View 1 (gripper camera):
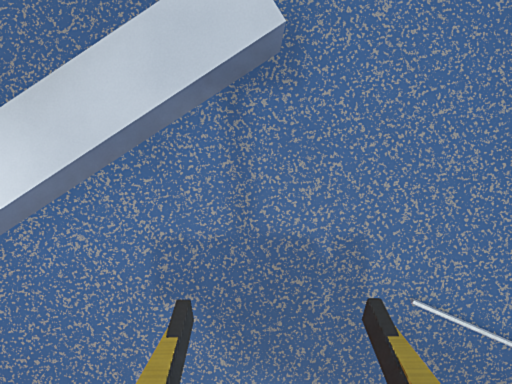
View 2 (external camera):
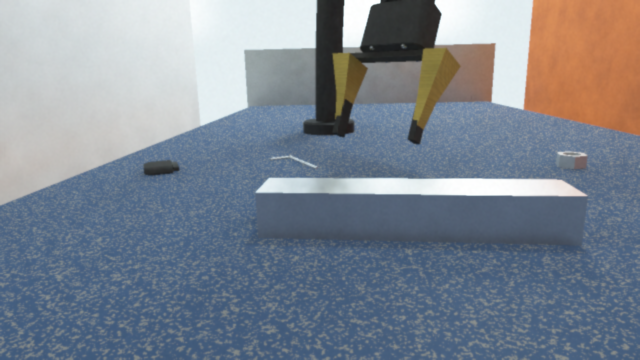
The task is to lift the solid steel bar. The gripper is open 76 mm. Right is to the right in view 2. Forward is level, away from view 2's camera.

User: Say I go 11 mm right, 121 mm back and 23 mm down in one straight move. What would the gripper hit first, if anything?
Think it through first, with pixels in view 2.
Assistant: Path of the gripper's tip: [373, 138] to [411, 198]
Height above the table: 43 mm to 20 mm
After 83 mm, a finger hits the solid steel bar at [447, 179].
Answer: The solid steel bar
